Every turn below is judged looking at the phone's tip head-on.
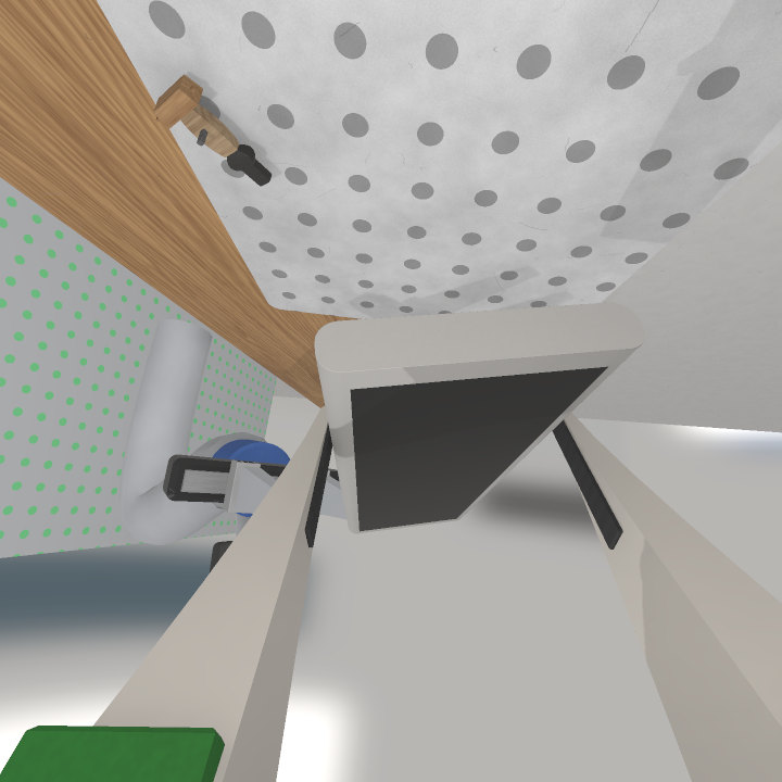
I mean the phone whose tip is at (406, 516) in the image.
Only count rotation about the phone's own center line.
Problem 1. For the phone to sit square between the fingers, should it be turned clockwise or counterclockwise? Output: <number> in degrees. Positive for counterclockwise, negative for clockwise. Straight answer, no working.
8.1
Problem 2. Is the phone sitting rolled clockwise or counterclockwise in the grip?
Clockwise
